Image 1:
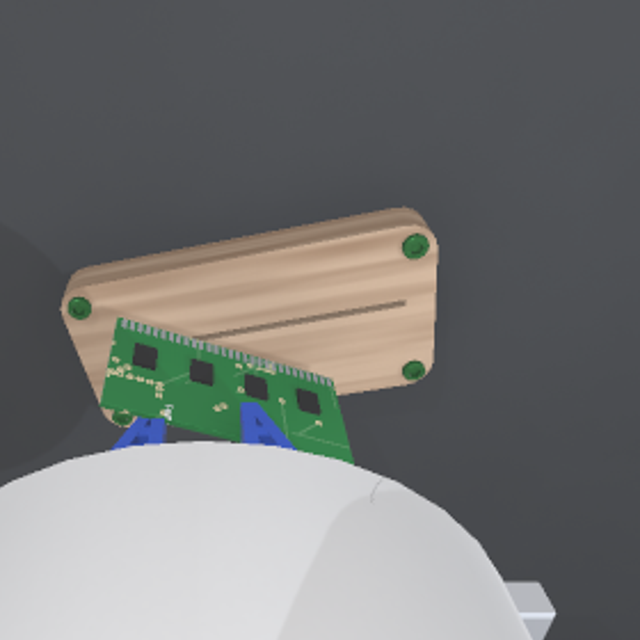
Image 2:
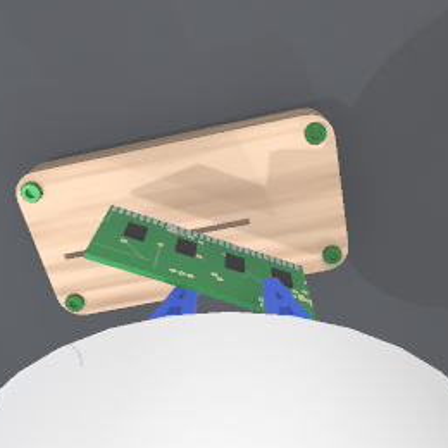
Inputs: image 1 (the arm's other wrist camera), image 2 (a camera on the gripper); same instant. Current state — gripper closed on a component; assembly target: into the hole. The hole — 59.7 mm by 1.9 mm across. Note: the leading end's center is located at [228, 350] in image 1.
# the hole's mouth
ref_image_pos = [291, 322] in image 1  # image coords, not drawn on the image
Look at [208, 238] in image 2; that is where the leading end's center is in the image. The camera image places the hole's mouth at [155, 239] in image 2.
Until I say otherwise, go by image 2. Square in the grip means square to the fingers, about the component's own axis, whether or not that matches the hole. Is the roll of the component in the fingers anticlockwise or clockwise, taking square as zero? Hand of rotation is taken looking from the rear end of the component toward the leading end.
clockwise

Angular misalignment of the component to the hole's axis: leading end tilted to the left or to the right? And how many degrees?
0°

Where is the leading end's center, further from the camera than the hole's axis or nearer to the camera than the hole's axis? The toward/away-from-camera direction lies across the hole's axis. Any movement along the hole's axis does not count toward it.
nearer

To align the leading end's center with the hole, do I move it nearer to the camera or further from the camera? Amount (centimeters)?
0.73 cm further

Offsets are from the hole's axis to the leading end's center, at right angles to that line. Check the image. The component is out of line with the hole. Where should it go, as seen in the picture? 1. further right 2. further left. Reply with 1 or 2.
2

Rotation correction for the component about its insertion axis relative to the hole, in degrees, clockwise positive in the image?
-31

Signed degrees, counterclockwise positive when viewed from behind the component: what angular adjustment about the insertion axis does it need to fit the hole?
+31
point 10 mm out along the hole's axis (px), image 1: [295, 344]
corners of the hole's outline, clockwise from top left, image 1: [183, 338], [403, 300], [403, 306], [184, 344]
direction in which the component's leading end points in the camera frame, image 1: [0.00, -0.64, 0.77]
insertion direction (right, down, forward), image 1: [0.00, -0.64, 0.77]
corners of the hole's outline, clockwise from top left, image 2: [65, 253], [246, 218], [248, 224], [67, 259]
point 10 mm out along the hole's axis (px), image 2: [151, 252]
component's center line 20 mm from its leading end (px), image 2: [205, 268]
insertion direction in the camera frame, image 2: [0.00, -0.45, 0.90]
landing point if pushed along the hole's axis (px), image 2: [209, 228]
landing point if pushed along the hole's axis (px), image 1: [227, 334]
